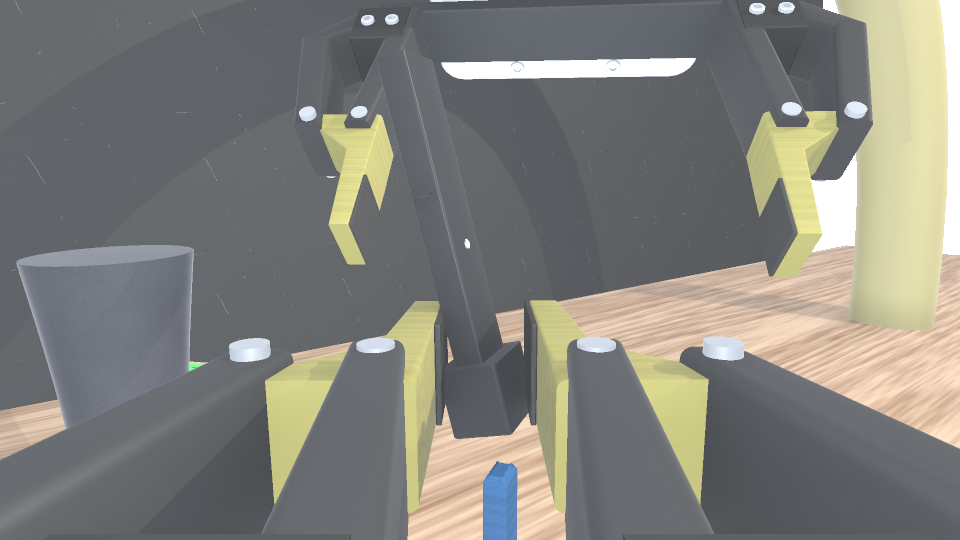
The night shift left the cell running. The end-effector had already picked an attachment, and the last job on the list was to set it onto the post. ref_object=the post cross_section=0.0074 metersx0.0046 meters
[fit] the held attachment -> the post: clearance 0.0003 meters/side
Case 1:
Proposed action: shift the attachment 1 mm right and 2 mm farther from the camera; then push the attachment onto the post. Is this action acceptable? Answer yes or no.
No. Swing the attachment's top 14 deg right and 5 deg closer to the camera, pivoting on its leading end. Roll it 2 deg counterclockwise, as seen from its top. Then make that move, and guide it straight on.
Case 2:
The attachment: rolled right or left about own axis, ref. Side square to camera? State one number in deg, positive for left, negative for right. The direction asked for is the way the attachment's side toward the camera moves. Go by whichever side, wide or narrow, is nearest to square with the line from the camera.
26
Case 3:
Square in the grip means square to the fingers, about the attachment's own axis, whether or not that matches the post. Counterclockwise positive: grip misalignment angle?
-23°
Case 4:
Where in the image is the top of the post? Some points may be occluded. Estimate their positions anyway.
(500, 469)
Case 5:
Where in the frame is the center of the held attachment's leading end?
(496, 420)
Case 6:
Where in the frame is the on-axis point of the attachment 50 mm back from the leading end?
(427, 149)
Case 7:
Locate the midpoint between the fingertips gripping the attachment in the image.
(485, 344)
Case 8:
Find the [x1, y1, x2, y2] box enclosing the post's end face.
[485, 459, 514, 480]
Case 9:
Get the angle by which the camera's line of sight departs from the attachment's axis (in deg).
71 deg
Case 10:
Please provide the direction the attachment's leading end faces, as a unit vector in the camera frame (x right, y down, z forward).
[0.24, 0.97, 0.08]
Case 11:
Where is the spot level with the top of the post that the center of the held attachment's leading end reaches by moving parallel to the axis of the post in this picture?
(496, 474)
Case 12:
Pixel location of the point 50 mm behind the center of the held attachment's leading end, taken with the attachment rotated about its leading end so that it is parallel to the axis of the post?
(496, 137)
